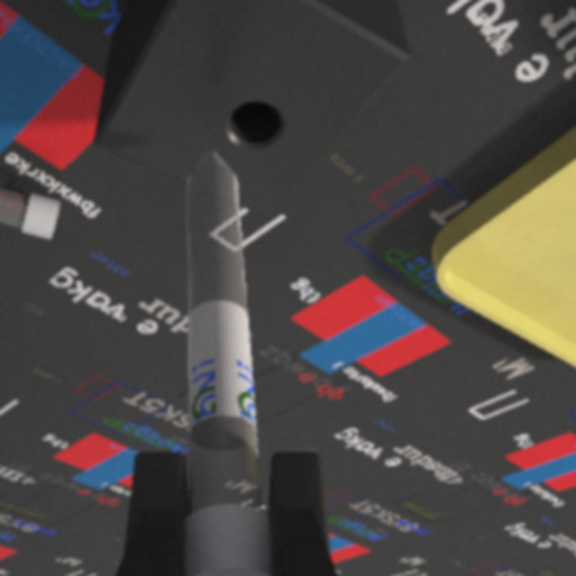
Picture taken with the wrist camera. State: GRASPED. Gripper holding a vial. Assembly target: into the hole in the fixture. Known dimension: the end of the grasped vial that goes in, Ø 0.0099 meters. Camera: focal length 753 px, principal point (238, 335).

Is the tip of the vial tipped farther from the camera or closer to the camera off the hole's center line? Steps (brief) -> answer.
Tip at (210, 155)
50 mm back along its center line: (219, 348)
If it were straight, that would be at (204, 355)
The difference has a component of 7.3 px closer to the camera
At about 3.53 px/mm, that's 7.3 / 3.53 = 2.1 mm
Its rear end leans asin(2.1 / 50) = 2° that way, so its tip points farther from the camera
Answer: Farther
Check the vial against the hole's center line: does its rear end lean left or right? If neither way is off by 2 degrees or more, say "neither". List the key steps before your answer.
Tip at (210, 155)
50 mm back along its center line: (219, 348)
If it were straight, that would be at (204, 355)
The difference has a component of 15.3 px right
At about 6.11 px/mm, that's 15.3 / 6.11 = 2.5 mm
Its rear end leans asin(2.5 / 50) = 3° that way, so its tip points left
Answer: Right
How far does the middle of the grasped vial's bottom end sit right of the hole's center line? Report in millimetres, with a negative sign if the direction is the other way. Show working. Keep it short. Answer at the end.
Tip at (210, 155), hole at (255, 125)
Gap along the axis ≈ 6.2 mm
Pushed straight in, it lands at (211, 135)
Its miss has a component of 43.6 px left
Scale that way ≈ 4.81 px/mm
Offset = 43.6 / 4.81 = 9.1 mm
Answer: -9.1
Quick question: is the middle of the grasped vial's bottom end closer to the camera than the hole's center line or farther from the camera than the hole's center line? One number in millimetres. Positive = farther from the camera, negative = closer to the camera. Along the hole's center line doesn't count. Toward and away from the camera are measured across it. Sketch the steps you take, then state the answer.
Tip at (210, 155), hole at (255, 125)
Gap along the axis ≈ 6.2 mm
Pushed straight in, it lands at (211, 135)
Its miss has a component of 10.2 px farther from the camera
Scale that way ≈ 3.91 px/mm
Offset = 10.2 / 3.91 = 2.6 mm
Answer: 2.6
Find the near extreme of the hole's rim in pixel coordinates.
(255, 104)
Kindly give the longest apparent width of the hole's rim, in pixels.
52 px
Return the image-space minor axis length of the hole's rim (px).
42 px
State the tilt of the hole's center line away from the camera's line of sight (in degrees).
38 degrees
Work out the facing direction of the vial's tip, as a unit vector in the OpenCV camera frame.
[-0.05, -0.78, 0.63]
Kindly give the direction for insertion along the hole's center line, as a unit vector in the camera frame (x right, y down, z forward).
[0.00, -0.80, 0.60]
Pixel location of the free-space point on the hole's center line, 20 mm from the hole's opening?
(256, 192)
